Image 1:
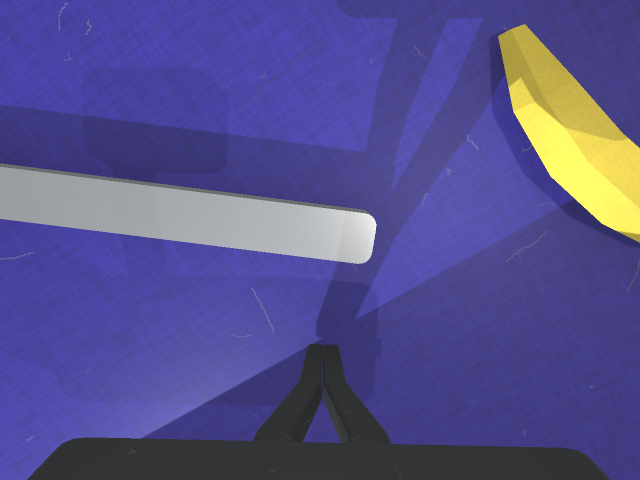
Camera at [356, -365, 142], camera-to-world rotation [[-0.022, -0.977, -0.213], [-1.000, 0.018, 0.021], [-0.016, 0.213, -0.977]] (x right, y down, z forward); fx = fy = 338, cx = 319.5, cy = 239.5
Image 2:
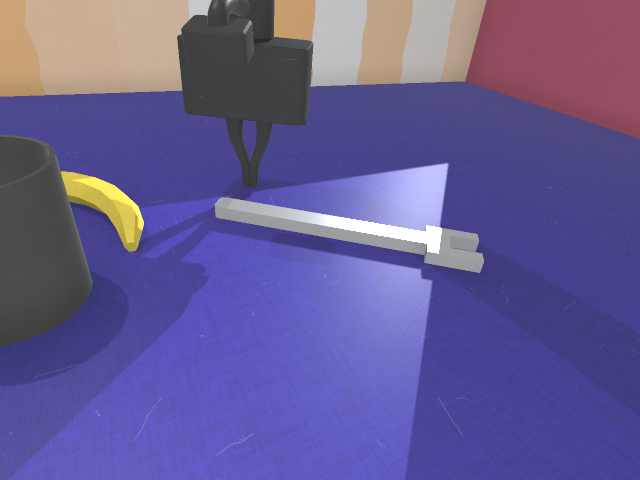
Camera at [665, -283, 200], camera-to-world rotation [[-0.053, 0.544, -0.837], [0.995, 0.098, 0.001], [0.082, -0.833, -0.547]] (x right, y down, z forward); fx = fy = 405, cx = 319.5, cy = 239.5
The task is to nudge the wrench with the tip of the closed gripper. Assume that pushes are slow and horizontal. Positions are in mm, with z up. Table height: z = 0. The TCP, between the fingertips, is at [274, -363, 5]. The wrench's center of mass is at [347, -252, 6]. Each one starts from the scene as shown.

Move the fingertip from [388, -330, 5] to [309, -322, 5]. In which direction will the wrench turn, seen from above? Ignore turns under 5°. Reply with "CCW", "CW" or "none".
CW

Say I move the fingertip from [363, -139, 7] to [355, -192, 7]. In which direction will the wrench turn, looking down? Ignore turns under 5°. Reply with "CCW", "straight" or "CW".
straight

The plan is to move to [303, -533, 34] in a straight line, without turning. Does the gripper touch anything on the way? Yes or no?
No

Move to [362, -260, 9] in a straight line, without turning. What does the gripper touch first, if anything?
The wrench

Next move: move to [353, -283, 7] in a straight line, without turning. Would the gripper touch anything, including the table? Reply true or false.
true
